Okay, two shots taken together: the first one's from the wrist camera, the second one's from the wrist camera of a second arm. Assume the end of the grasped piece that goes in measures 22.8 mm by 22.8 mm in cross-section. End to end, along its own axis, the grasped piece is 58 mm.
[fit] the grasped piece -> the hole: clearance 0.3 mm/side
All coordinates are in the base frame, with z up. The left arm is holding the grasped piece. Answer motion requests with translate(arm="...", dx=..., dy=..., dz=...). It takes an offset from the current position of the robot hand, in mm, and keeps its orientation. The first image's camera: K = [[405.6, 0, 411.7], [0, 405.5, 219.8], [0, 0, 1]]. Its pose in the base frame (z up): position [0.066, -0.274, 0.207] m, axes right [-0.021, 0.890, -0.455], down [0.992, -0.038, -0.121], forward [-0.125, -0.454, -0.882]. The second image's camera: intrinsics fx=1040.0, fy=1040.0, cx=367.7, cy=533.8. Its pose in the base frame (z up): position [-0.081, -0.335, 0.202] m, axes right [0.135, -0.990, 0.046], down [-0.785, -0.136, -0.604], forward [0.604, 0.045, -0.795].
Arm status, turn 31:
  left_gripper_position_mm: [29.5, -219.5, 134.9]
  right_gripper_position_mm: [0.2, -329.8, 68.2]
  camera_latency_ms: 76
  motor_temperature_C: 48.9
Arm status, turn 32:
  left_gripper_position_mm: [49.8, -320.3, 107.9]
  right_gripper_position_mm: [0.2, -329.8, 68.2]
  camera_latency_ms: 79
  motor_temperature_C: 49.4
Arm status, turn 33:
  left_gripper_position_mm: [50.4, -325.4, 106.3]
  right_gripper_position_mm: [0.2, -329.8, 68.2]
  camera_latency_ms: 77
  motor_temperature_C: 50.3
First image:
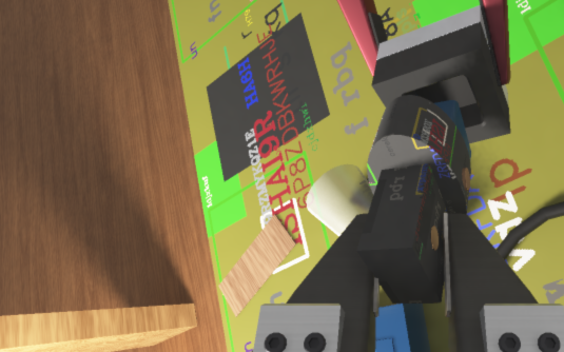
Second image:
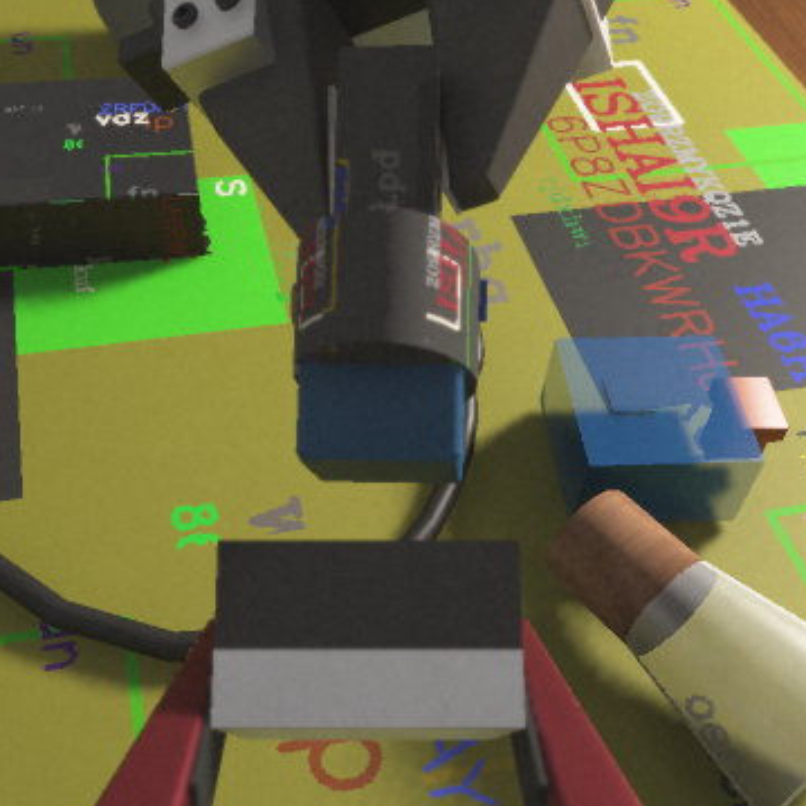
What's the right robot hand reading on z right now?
68.2
